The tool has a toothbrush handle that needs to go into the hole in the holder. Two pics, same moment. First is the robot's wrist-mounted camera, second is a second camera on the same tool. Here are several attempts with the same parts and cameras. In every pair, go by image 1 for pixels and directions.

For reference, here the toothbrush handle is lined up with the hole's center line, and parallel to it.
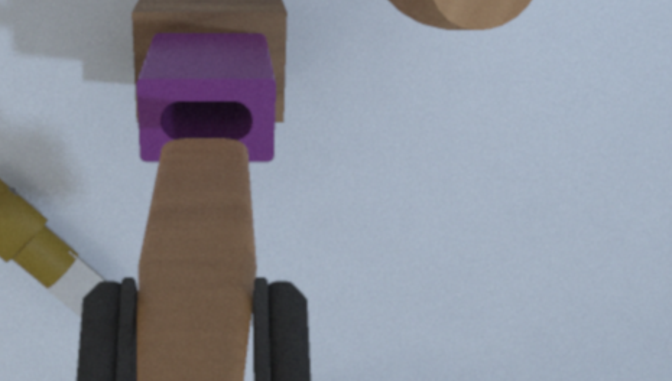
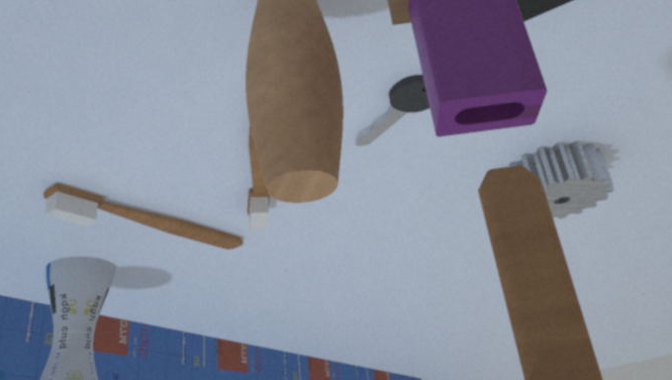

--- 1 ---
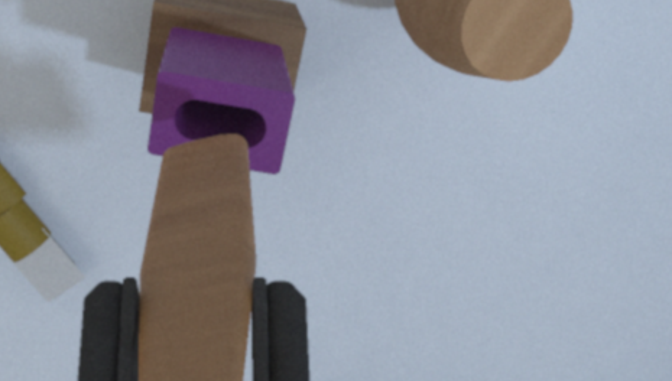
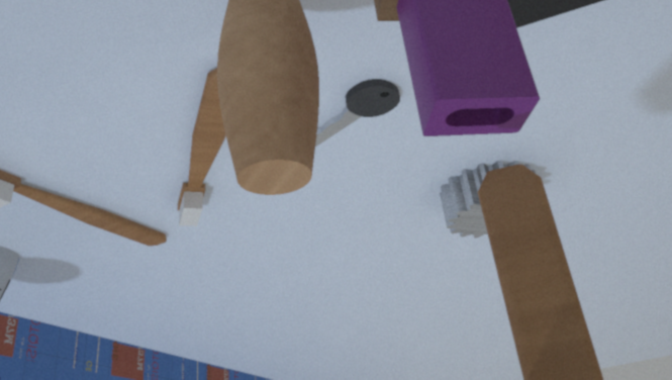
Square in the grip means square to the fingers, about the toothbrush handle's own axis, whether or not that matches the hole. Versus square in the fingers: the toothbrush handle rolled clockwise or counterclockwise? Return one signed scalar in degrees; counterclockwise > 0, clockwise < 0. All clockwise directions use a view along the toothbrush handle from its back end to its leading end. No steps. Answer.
12
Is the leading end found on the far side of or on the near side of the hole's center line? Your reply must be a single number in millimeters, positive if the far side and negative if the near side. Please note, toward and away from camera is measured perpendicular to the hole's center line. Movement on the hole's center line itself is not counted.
0
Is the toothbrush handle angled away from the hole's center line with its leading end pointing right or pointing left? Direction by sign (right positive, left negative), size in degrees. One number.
0
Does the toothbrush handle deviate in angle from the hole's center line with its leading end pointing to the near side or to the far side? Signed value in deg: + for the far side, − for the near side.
0
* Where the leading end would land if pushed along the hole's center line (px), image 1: (206, 122)

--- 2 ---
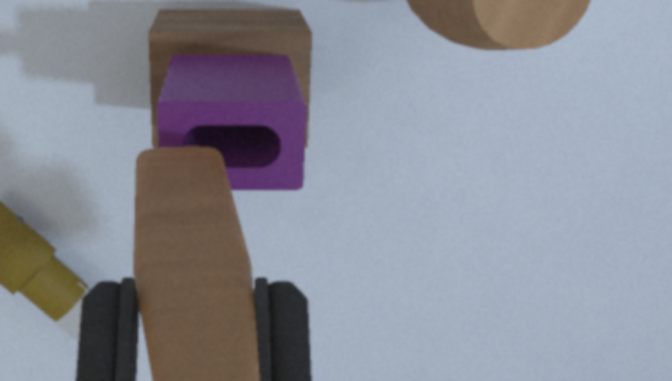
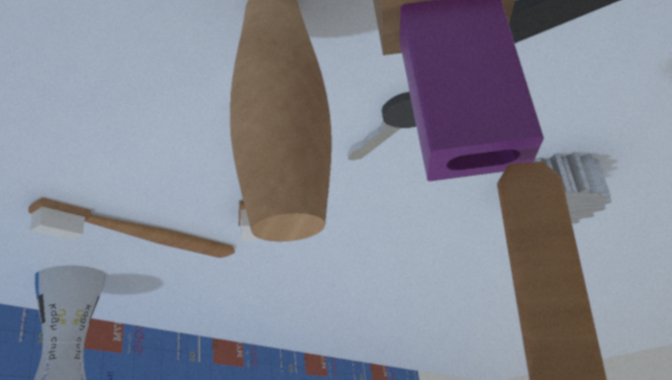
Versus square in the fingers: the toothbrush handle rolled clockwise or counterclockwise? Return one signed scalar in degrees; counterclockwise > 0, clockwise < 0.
0
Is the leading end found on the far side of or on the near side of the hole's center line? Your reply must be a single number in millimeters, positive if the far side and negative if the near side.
1
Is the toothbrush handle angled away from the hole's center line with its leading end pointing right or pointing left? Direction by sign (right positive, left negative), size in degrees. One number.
-5
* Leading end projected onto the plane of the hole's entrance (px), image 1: (179, 150)

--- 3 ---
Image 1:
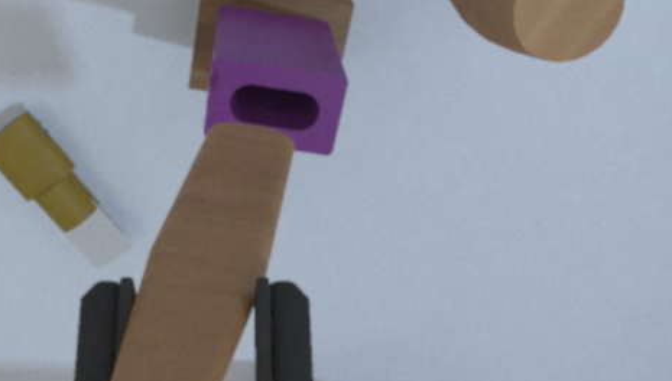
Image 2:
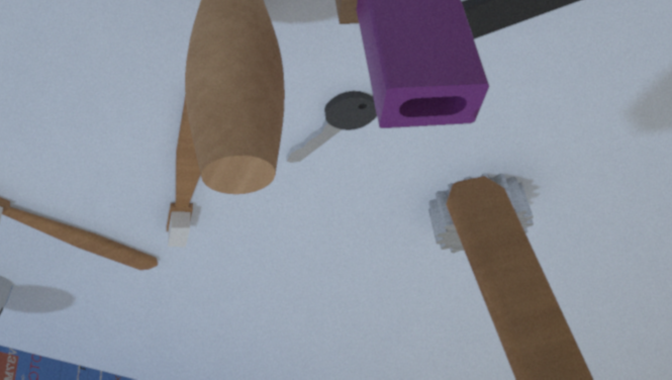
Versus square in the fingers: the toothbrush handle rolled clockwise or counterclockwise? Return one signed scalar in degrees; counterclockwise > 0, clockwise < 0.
-7
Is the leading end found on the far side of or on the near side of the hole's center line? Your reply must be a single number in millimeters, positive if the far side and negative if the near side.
-3
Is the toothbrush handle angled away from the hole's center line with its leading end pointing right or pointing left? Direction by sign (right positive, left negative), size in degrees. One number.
7
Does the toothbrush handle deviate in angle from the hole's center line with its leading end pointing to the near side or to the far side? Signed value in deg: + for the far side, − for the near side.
2
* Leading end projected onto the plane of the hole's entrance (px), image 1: (252, 94)

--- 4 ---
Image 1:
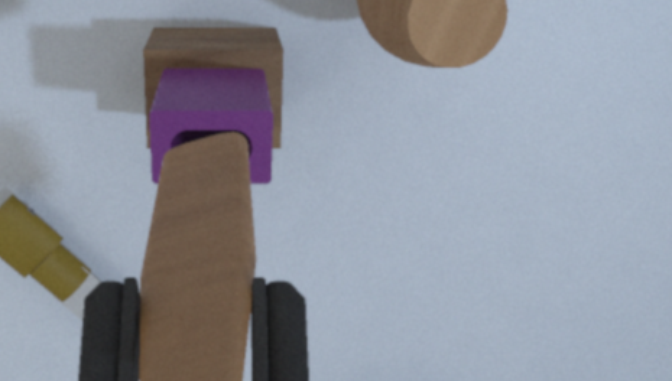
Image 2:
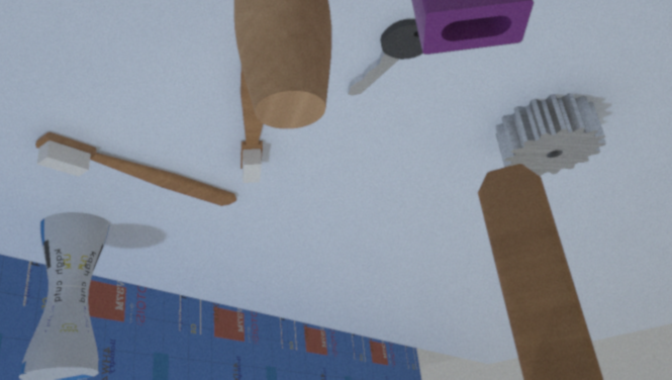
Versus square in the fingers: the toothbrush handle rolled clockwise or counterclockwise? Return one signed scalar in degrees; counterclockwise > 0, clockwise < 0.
16
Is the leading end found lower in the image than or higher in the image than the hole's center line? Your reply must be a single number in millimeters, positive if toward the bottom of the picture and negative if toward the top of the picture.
-10
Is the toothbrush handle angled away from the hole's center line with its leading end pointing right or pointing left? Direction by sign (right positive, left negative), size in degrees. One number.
0
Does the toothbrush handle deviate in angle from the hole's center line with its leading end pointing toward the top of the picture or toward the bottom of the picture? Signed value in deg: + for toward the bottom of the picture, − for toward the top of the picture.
-2
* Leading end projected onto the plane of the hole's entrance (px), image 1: (208, 100)

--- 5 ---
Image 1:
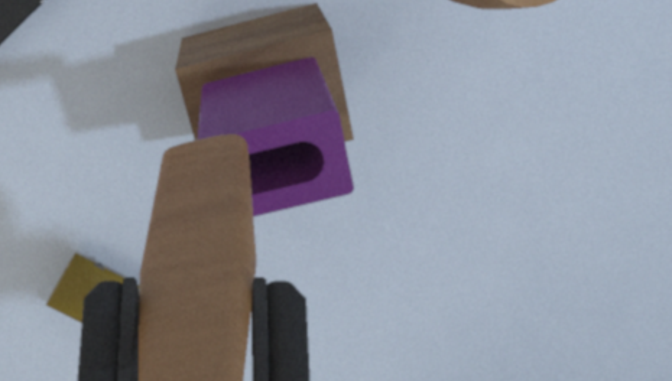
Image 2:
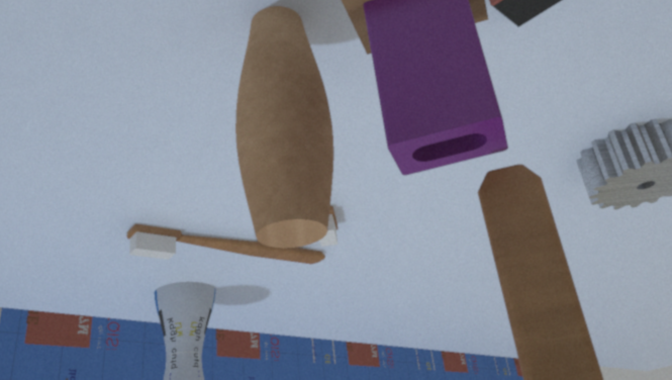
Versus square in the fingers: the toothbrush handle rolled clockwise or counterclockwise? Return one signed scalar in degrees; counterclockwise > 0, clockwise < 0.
12
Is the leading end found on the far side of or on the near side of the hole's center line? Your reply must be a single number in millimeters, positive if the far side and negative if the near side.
-6
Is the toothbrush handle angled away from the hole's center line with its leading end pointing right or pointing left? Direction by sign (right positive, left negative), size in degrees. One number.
0
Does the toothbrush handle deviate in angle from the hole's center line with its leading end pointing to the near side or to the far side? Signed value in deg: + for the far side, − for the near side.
0
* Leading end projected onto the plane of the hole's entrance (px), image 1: (205, 138)
